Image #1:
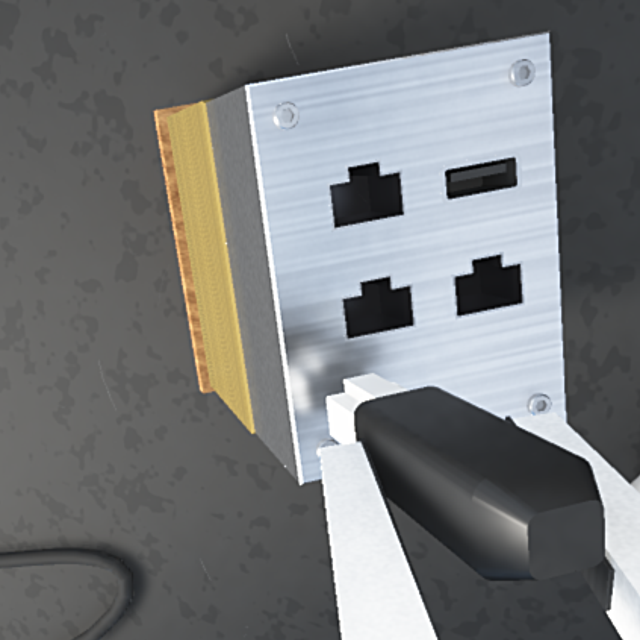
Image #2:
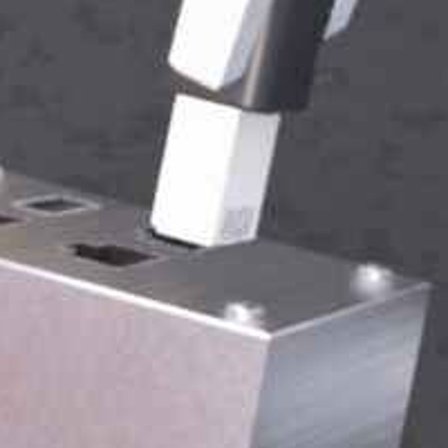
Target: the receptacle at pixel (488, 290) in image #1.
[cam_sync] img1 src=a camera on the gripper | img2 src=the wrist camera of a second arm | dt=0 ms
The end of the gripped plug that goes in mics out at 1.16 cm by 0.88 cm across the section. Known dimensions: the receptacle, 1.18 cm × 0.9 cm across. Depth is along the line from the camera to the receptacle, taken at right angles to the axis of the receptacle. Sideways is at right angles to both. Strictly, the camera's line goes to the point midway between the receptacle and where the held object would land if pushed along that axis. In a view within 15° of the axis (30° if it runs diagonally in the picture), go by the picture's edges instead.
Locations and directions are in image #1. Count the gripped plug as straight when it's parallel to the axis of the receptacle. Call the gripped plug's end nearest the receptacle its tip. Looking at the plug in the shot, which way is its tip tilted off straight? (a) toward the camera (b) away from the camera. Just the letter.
a

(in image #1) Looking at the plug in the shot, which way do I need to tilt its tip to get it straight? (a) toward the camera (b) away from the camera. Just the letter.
b

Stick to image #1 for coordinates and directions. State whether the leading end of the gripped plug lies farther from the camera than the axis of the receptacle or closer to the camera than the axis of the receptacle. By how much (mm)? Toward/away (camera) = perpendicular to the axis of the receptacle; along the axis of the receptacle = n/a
Closer, 14.6 mm

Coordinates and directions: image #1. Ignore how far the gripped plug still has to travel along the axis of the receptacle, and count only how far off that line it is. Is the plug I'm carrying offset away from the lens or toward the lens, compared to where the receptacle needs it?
It's offset toward the lens.
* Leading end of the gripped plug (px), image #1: (361, 407)
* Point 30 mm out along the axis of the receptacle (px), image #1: (594, 316)
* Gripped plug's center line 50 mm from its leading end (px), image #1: (533, 518)
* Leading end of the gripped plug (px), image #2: (205, 236)
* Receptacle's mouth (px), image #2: (187, 240)
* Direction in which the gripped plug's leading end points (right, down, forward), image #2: [-0.20, 0.97, 0.14]
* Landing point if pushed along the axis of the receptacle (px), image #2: (195, 292)
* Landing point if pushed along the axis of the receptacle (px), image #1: (348, 398)
